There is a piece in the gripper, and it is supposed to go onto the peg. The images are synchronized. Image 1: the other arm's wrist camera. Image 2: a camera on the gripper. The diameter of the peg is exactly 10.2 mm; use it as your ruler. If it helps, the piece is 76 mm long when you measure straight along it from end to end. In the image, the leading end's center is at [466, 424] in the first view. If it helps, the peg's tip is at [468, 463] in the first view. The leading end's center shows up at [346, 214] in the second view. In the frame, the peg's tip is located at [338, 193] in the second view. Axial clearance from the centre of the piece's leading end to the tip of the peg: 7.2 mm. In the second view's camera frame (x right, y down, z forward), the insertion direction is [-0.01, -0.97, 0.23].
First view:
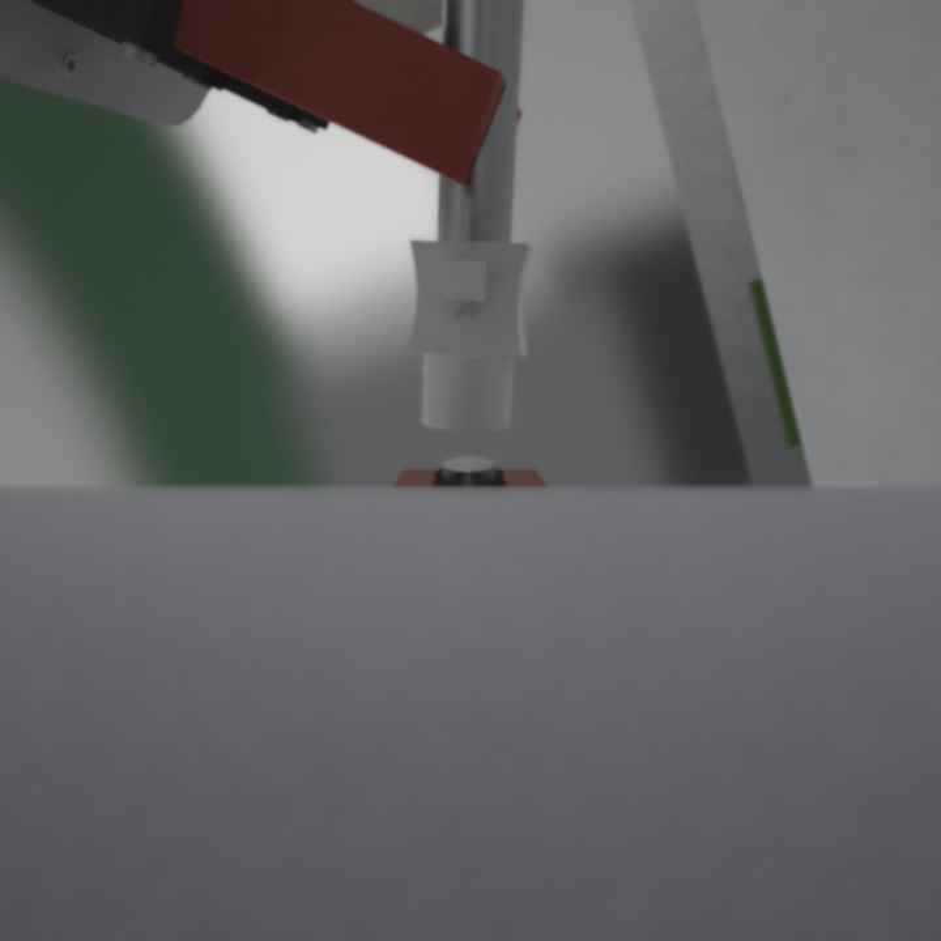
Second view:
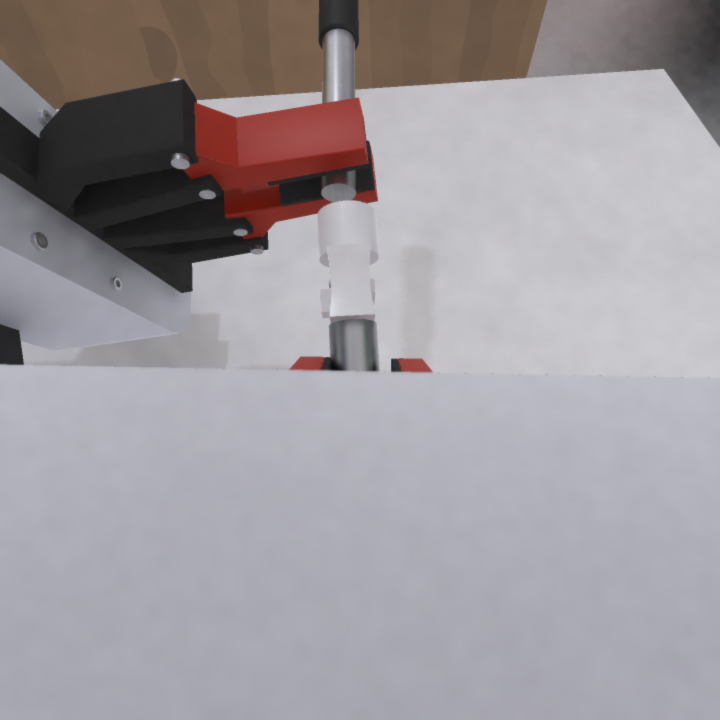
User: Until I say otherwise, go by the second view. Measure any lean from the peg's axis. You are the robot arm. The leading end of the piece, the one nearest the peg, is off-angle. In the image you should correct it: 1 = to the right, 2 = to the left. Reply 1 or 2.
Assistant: 1

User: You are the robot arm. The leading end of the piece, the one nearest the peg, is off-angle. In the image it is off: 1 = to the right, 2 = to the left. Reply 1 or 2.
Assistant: 2

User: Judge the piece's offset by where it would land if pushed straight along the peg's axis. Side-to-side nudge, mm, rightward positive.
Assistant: -2.3 mm

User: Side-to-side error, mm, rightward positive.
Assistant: 2.3 mm
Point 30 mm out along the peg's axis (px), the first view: [466, 302]

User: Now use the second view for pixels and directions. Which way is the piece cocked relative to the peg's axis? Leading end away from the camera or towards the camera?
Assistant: Towards

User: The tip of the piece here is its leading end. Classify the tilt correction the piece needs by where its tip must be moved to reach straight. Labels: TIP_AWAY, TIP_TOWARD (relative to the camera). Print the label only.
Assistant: TIP_AWAY
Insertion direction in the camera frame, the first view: [0.01, 0.96, 0.29]
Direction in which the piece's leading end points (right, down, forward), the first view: [-0.04, 0.97, 0.25]
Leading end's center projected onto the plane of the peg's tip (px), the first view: [466, 460]
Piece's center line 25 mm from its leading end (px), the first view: [471, 289]
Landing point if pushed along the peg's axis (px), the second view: [346, 191]
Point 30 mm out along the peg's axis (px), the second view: [338, 290]
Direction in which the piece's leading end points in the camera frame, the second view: [-0.06, -0.98, 0.18]
